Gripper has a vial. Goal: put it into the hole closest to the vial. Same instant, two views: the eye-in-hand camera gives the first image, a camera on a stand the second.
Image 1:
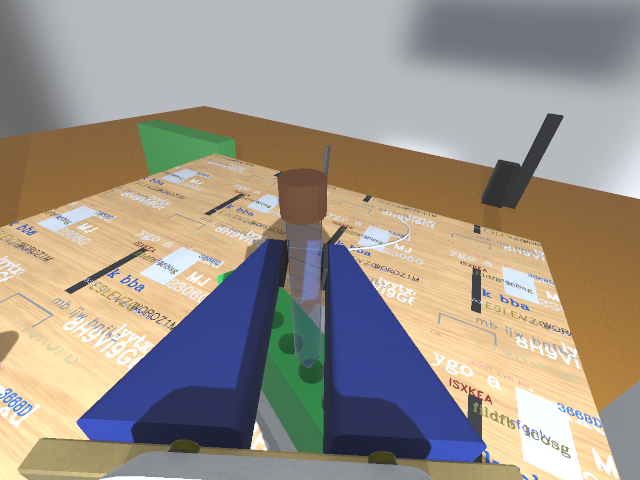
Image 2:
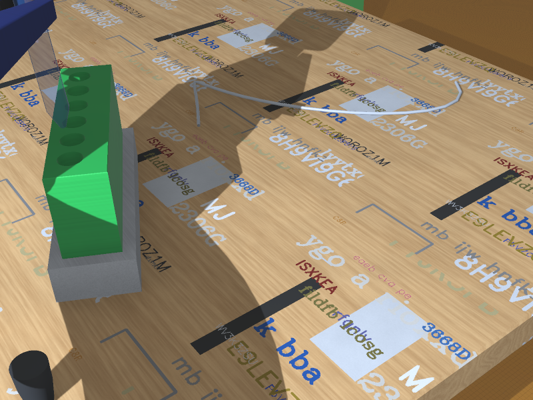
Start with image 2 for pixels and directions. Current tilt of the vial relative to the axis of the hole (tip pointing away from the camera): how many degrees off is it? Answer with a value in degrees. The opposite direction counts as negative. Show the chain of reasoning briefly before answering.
If it were straight, the vial would be seen about 62° from end-on
It's seen about 65° from end-on
Its top leans 65 - 62 = 3° further from the camera, so its tip points nearer to the camera
Final answer: -3
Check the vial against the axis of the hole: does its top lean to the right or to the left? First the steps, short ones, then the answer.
Tip at (63, 127)
50 mm back along its center line: (41, 52)
If it were straight, that would be at (47, 53)
The difference has a component of 5.2 px to the left
At about 1.75 px/mm, that's 5.2 / 1.75 = 3.0 mm
Its top leans asin(3.0 / 50) = 3° that way, so its tip points to the right
Final answer: Left
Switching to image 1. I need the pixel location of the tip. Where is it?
(308, 365)
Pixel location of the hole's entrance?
(311, 370)
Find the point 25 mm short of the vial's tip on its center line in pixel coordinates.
(307, 337)
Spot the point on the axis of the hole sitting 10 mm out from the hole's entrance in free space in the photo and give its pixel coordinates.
(312, 360)
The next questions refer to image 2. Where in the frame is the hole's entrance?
(72, 139)
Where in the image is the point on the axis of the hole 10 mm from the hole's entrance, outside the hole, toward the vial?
(69, 126)
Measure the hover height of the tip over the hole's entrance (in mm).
10.2
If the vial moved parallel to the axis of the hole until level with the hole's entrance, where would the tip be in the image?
(66, 140)
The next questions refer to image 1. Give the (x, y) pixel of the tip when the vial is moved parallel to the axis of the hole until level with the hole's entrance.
(307, 374)
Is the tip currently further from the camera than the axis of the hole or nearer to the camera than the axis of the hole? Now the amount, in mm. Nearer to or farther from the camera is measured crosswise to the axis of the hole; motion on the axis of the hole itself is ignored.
3.1 mm nearer
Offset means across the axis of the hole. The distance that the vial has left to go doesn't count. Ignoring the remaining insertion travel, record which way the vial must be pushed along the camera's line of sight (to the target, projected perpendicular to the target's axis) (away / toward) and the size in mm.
Away, 3.1 mm
